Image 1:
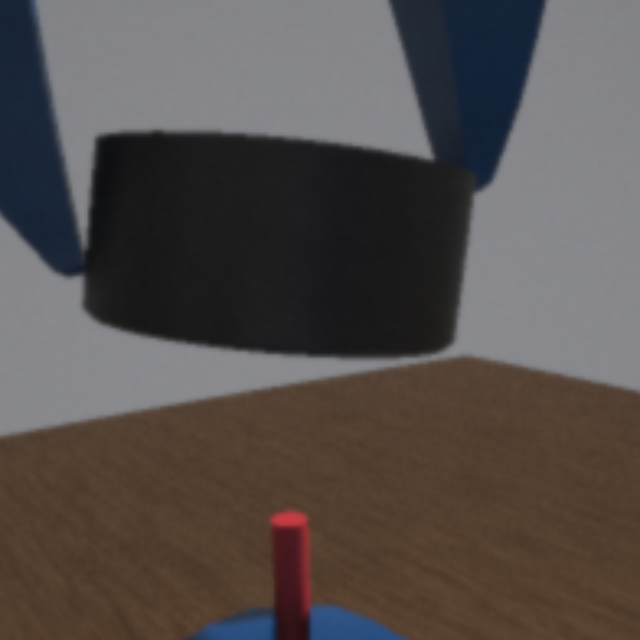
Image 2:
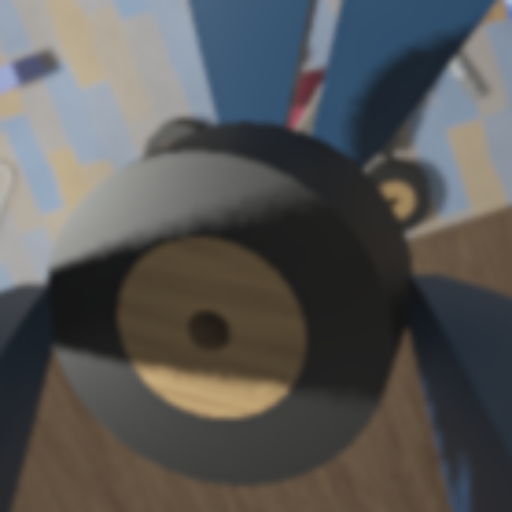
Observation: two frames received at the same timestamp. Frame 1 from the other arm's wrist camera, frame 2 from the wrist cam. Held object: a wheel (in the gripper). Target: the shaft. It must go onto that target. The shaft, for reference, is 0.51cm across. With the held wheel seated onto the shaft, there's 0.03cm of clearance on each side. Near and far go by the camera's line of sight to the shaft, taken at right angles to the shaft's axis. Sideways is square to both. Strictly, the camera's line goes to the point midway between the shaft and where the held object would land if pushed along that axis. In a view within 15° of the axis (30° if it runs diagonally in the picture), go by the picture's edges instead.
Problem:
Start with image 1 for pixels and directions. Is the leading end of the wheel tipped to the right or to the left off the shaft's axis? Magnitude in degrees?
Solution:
left, 7°
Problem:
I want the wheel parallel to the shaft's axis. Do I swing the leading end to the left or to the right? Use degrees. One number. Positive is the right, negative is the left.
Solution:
7
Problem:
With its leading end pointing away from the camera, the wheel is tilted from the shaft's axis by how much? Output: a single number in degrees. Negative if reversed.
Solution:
-2
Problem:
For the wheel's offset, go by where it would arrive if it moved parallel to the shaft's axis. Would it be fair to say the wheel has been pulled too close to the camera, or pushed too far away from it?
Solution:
pulled
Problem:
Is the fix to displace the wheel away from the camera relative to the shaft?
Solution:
Yes
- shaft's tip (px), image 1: [289, 519]
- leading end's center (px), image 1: [268, 322]
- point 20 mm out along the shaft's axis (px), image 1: [284, 379]
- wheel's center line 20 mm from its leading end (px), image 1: [285, 162]
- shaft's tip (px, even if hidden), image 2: [268, 236]
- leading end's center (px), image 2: [256, 275]
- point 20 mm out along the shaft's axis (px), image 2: [249, 275]
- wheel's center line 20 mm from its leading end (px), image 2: [211, 328]
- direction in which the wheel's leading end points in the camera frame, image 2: [0.29, -0.17, 0.94]
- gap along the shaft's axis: 28 mm
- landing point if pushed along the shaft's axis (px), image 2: [281, 220]
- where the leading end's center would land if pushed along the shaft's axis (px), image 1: [276, 530]
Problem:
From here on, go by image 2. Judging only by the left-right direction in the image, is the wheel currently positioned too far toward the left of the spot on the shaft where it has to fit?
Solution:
No
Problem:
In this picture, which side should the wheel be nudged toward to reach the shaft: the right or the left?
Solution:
It should be nudged toward the left.
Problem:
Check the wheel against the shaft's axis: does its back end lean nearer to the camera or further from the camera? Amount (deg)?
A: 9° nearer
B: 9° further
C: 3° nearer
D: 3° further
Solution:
D
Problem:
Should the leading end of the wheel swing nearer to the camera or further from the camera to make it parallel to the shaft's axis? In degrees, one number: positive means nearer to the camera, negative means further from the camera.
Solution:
-3
